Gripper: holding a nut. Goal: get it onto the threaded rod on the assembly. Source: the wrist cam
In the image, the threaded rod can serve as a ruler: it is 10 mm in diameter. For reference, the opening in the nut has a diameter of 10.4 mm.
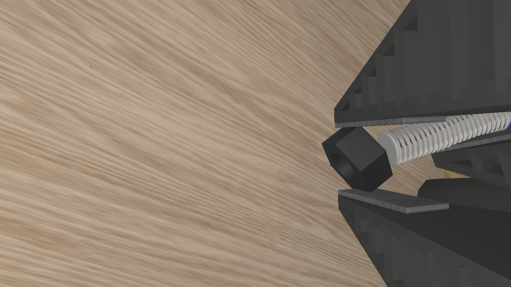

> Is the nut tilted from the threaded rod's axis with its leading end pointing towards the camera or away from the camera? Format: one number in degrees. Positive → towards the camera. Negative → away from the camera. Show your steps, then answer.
If it were straight, the nut would be seen about 62° from end-on
It's seen about 69° from end-on
Its rear end leans 69 - 62 = 7° away from the camera, so its leading end points towards the camera
Answer: 7

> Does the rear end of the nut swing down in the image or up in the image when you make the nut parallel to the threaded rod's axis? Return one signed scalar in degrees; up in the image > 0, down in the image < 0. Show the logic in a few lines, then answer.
Leading end at (368, 149)
10 mm back along its center line: (340, 171)
If it were straight, that would be at (335, 159)
The difference has a component of 13.1 px down in the image
At about 3.82 px/mm, that's 13.1 / 3.82 = 3.4 mm
Its rear end leans asin(3.4 / 10) = 20° that way, so its leading end points up in the image
Answer: 20

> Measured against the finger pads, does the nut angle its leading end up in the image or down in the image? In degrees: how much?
up, 33°

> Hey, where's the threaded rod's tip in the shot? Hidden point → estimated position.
(386, 149)

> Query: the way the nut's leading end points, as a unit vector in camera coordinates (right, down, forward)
[0.79, -0.59, 0.16]

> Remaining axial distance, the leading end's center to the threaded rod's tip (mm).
5.2 mm

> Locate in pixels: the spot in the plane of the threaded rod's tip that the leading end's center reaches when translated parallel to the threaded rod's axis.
(385, 144)
